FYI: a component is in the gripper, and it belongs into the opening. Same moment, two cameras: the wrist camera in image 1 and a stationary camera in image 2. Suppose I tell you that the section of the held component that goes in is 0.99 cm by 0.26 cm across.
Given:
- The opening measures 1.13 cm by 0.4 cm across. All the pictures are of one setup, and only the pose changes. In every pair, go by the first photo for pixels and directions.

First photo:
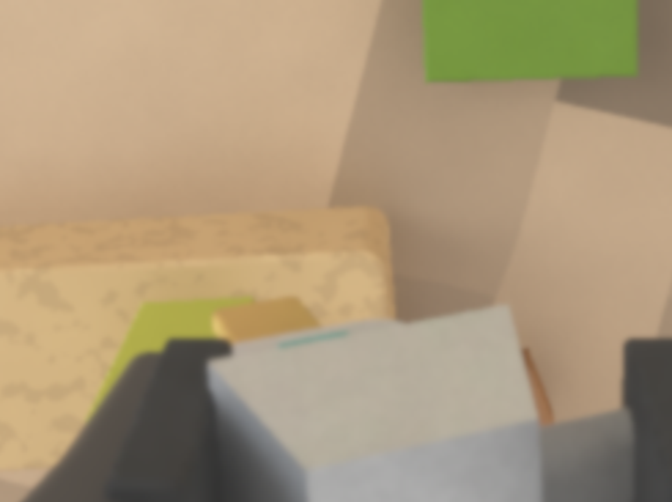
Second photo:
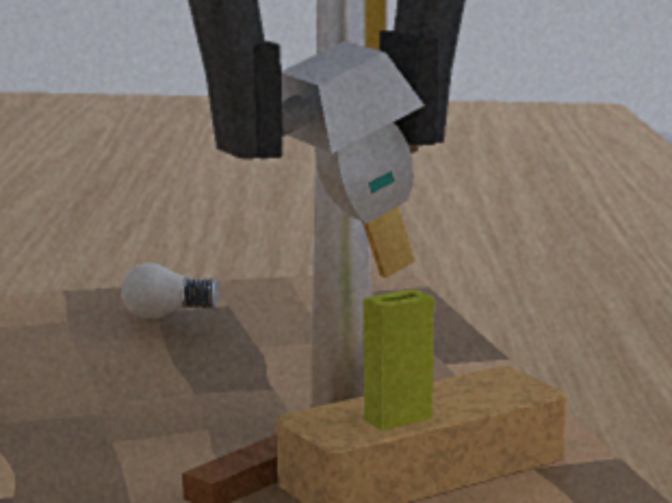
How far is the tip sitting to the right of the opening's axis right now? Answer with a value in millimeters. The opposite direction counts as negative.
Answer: 5.9
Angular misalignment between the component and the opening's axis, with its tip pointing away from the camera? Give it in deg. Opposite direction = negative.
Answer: 10
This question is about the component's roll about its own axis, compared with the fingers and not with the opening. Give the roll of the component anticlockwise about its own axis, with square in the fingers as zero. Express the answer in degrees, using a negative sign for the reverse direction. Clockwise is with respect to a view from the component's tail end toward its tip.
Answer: 3

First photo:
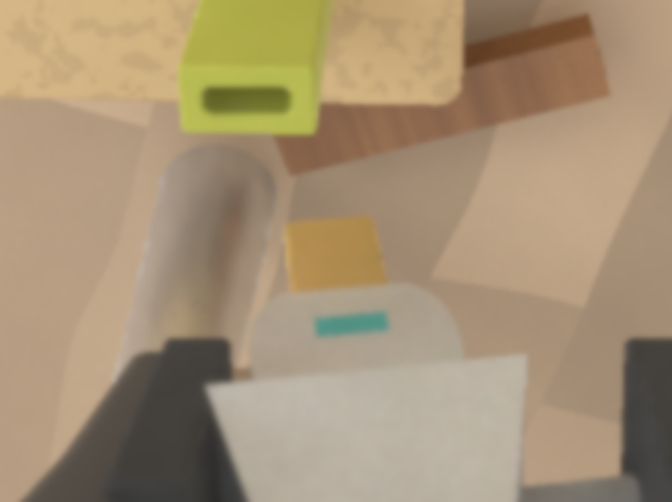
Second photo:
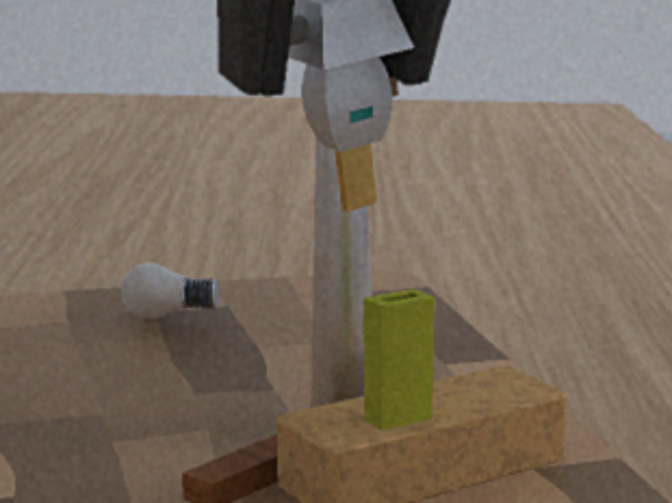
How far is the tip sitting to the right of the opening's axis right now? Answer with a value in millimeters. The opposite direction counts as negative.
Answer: 11.9
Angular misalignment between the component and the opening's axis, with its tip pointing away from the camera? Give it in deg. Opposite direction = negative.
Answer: 4
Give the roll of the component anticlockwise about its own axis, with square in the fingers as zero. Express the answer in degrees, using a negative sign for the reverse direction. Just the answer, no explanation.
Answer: 0

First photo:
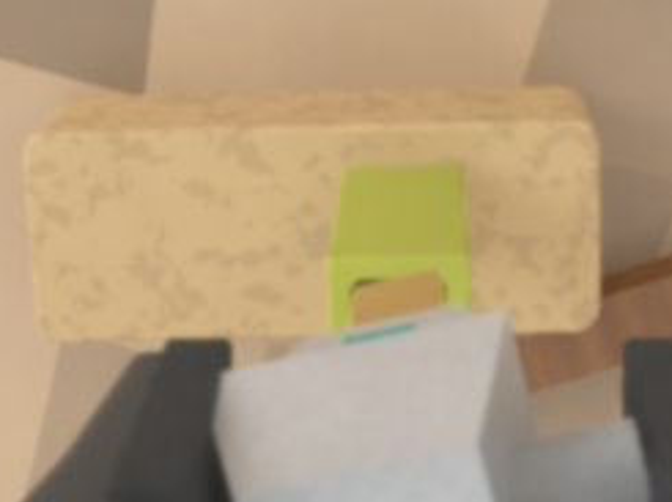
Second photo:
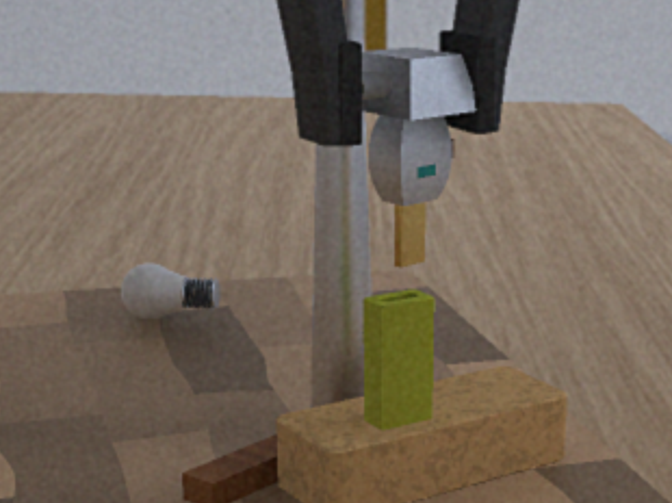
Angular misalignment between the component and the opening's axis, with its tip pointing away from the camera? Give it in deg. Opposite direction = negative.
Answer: 0
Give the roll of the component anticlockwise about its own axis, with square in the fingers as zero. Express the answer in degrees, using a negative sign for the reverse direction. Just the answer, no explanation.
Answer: 13

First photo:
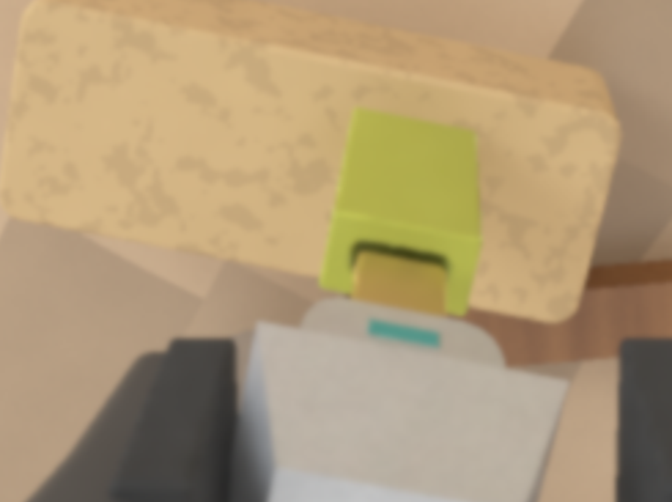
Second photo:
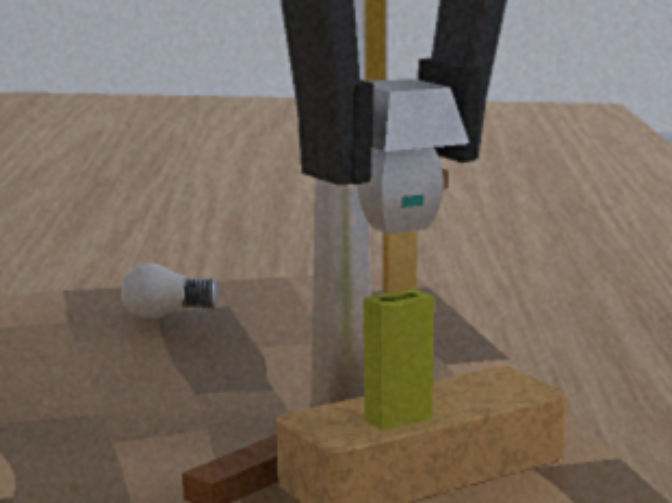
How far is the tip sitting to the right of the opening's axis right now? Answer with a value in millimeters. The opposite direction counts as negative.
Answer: 0.1
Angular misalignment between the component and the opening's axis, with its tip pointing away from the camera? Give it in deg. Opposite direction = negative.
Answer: 0
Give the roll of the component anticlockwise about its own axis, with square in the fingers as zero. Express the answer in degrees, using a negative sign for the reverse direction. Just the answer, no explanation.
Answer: -12

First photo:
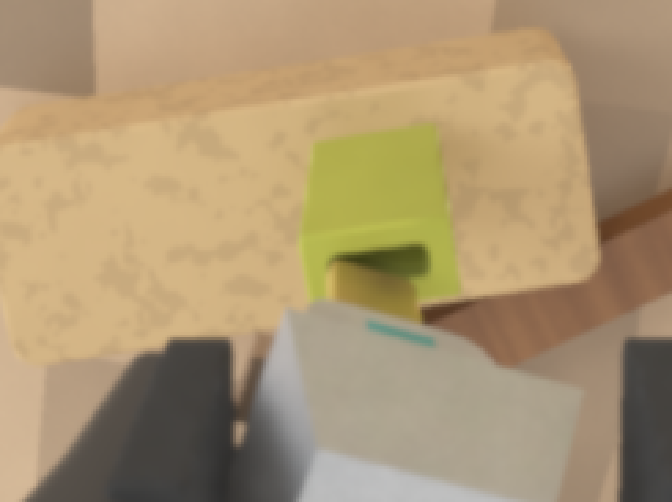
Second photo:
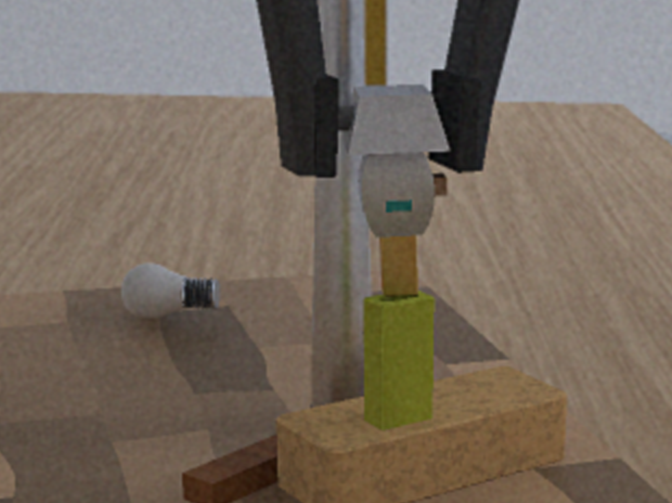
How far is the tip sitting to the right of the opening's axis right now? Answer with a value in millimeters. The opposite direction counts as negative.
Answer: -1.0
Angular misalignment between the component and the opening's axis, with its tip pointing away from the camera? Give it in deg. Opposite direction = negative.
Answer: -1
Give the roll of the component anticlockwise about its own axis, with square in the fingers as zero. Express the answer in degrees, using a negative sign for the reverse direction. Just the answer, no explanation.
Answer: -19
